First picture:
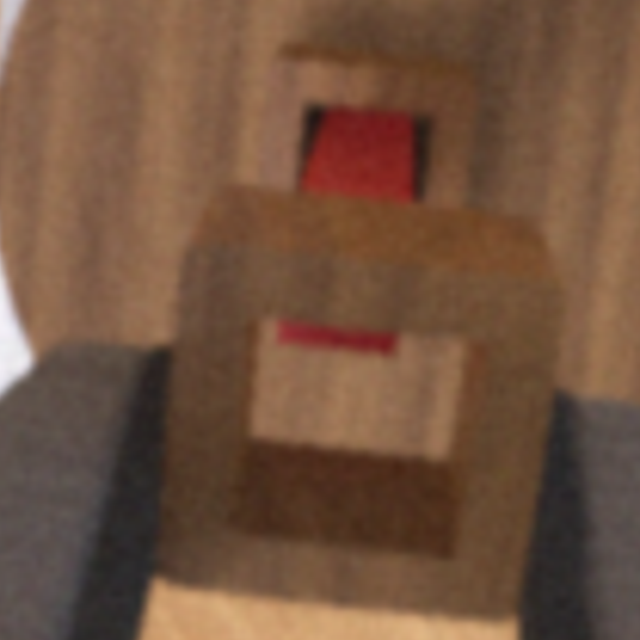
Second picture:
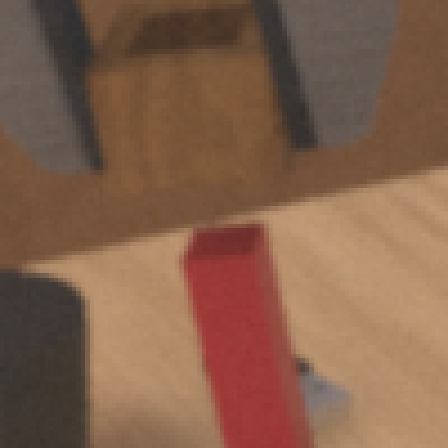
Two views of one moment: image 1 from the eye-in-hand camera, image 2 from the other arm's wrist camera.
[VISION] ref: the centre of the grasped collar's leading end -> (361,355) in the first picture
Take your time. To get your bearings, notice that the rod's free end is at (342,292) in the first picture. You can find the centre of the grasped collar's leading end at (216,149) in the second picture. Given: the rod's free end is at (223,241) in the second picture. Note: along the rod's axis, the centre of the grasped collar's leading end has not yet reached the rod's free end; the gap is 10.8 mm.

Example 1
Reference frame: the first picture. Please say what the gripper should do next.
Shift the grasped collar 2 mm left. Then slide it straight on.
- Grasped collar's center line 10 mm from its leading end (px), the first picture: (356,417)
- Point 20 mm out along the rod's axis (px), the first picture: (325,397)
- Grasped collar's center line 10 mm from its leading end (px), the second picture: (197,61)
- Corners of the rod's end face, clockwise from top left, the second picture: (194,228), (265,220), (252,253), (179,261)
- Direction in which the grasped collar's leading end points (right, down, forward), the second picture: [0.16, 0.88, 0.44]
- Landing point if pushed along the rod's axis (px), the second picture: (236,241)
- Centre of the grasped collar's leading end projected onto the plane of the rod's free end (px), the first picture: (366,302)
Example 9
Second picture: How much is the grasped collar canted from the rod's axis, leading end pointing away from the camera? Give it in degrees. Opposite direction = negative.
1
